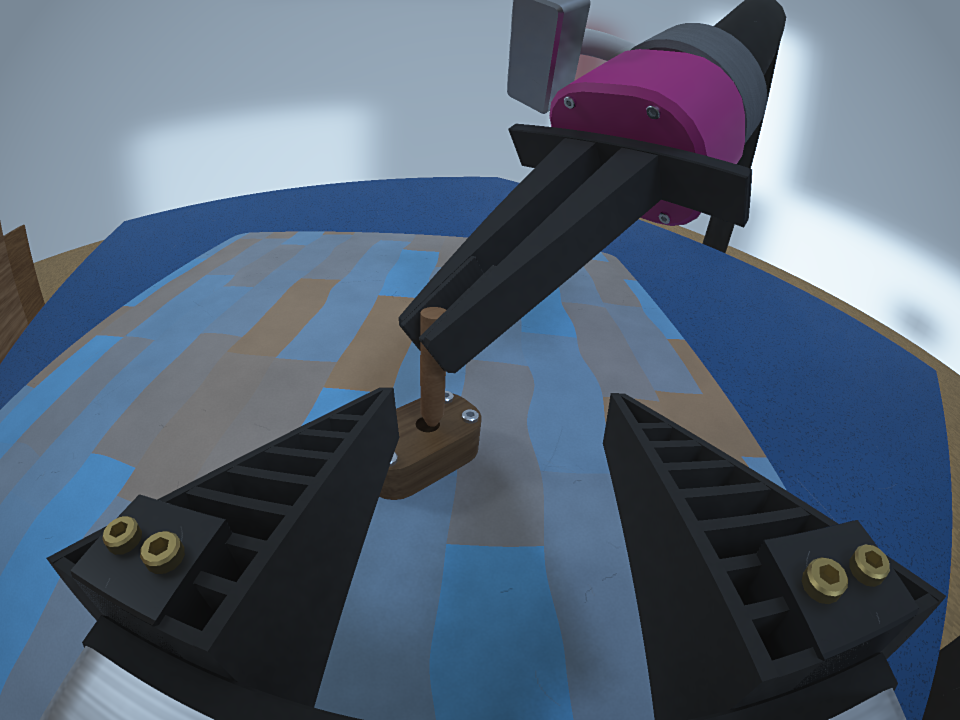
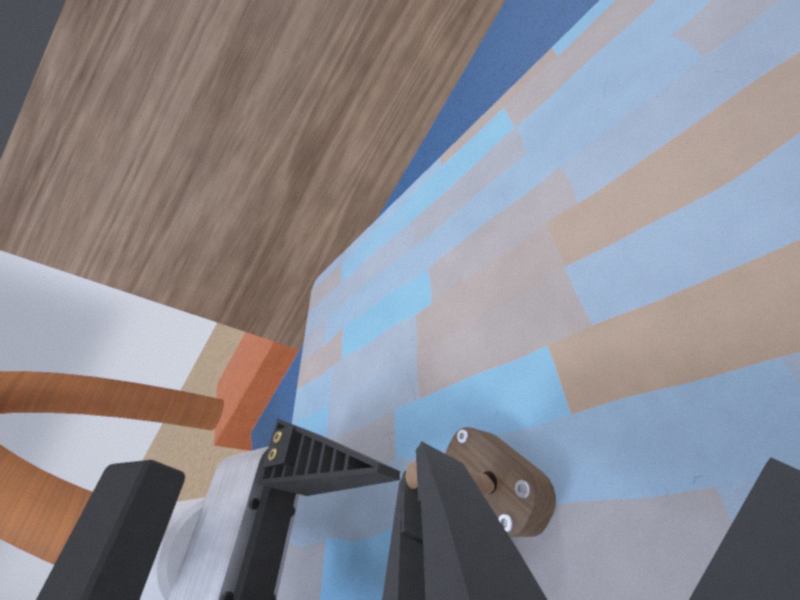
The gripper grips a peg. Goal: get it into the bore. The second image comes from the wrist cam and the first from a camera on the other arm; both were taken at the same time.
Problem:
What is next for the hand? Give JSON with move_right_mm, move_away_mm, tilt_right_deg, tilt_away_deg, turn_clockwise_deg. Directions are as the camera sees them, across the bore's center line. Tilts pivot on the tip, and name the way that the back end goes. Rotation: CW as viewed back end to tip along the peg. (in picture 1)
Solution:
{"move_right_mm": -1.5, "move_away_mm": -0.4, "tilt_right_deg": 0, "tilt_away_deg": 0, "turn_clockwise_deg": 0}
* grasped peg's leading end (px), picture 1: [432, 423]
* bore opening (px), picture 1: [427, 424]
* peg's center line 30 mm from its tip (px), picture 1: [433, 341]
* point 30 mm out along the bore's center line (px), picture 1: [428, 342]
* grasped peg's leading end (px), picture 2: [490, 486]
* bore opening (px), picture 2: [488, 482]
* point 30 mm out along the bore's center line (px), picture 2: [432, 473]
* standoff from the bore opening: 0.01 cm
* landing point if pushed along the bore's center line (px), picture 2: [490, 486]
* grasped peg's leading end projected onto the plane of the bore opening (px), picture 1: [432, 423]
